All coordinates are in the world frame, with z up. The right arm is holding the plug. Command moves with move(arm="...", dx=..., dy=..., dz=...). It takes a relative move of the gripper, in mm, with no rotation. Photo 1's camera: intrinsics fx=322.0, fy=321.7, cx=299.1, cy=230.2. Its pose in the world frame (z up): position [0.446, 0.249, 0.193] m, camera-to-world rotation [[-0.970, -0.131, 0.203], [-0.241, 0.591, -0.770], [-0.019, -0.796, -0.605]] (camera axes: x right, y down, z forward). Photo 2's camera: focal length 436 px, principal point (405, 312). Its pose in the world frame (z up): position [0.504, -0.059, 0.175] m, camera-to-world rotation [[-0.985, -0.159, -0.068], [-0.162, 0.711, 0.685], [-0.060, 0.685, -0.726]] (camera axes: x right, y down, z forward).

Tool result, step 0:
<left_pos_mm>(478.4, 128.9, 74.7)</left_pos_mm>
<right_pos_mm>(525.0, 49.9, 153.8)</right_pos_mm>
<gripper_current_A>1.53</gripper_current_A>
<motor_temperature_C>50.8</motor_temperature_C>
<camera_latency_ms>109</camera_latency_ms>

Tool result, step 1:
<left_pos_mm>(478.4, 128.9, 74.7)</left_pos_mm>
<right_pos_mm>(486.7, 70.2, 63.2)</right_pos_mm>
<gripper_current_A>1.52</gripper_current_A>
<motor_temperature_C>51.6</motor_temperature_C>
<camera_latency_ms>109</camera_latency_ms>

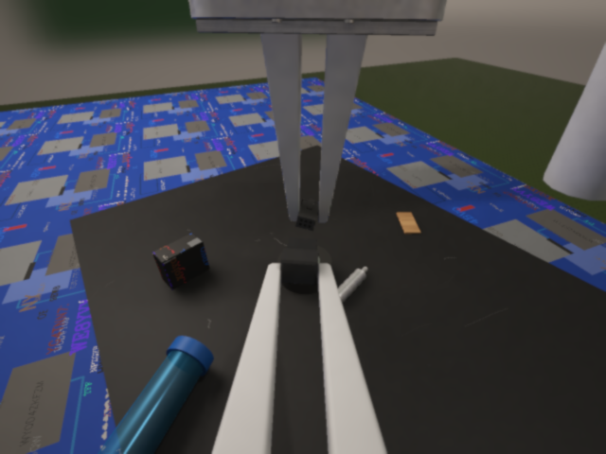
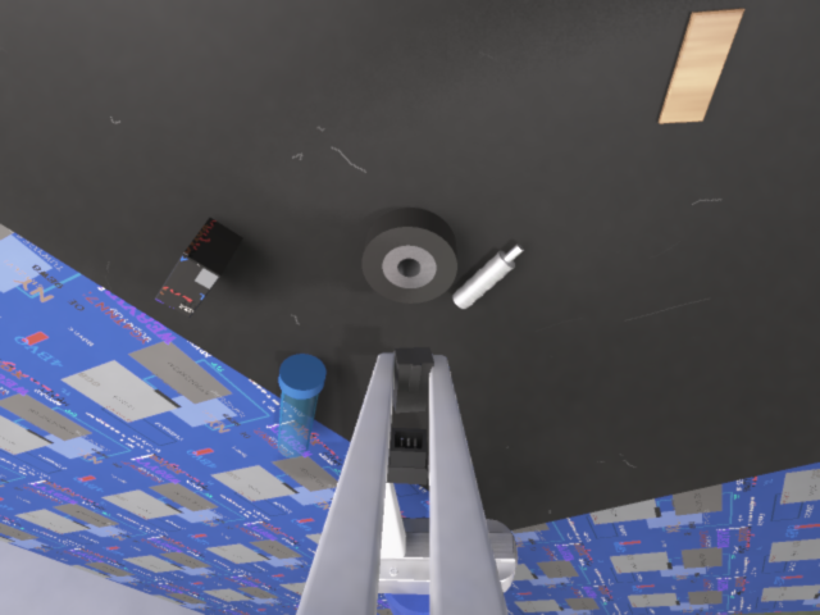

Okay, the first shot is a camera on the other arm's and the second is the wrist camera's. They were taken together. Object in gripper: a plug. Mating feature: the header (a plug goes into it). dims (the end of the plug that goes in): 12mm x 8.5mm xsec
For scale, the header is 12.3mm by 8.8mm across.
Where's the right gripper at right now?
(486.7, 70.2, 63.2)
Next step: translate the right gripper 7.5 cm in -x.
move(arm="right", dx=-75.0, dy=0.0, dz=0.0)
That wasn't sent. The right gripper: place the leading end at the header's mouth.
move(arm="right", dx=-4.3, dy=24.7, dz=1.1)
